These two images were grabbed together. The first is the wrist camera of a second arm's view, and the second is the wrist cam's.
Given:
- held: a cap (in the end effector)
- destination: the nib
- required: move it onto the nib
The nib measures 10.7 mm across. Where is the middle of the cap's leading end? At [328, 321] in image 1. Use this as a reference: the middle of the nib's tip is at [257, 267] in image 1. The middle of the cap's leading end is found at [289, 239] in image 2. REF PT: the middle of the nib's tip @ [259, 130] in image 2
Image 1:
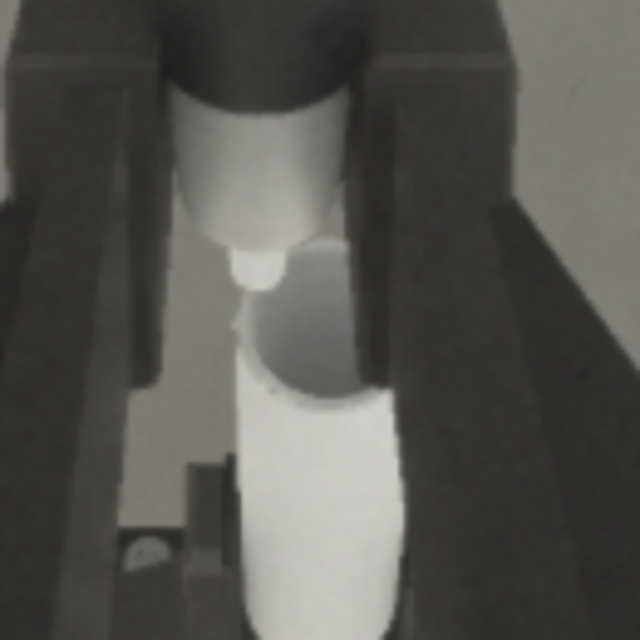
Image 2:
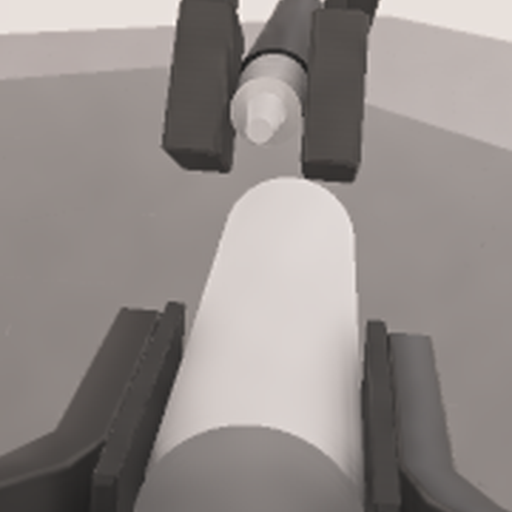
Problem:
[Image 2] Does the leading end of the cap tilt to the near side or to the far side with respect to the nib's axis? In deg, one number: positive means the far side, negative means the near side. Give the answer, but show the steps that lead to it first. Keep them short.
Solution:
Leading end at [289, 239]
30 mm back along its center line: [268, 390]
If it were straight, that would be at [264, 387]
The difference has a component of 1.2 px to the far side
At about 12.7 px/mm, that's 1.2 / 12.7 = 0.1 mm
Its tail end leans asin(0.1 / 30) = 0° that way
Final answer: 0

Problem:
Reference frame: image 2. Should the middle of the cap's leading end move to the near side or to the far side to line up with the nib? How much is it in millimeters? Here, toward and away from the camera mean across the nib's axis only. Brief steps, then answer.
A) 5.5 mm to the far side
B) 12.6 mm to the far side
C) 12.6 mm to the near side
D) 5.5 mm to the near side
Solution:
Image 2: leading end at [289, 239], nib at [259, 130]
Image 1: leading end at [328, 321], nib at [257, 267]
Let g be the gap along the axis, d the offset away from image 2's camera, and s the offset to the right in image 2
s ≈ 6.4 mm
In image 2 it looks 9.5 mm out along the axis: 0.27 g + 0.96 d - 0.1 s = 9.5
In image 1 it looks 3.6 mm out along the axis: 0.51 g - 0.84 d - 0.17 s = 3.6
Solving: g = 18.2 mm, d = 5.5 mm
Final answer: D

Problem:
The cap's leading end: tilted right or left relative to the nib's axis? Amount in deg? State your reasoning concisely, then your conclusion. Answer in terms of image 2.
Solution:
Leading end at [289, 239]
30 mm back along its center line: [268, 390]
If it were straight, that would be at [264, 387]
The difference has a component of 5.0 px right
At about 13.55 px/mm, that's 5.0 / 13.55 = 0.4 mm
Its tail end leans asin(0.4 / 30) = 1° that way, so its leading end points left
Final answer: Left, 1°

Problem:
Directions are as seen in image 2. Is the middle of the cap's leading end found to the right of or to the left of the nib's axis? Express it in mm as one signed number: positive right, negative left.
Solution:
6.4

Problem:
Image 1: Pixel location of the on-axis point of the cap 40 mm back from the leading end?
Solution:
[320, 557]

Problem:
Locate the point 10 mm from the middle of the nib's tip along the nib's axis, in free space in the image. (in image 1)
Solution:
[256, 348]

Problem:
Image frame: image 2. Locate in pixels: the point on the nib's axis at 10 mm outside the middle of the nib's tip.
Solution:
[250, 153]

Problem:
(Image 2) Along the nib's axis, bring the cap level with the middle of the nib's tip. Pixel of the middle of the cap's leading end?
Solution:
[298, 185]

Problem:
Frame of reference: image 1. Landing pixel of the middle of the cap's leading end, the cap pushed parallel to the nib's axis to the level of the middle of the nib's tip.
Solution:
[337, 177]
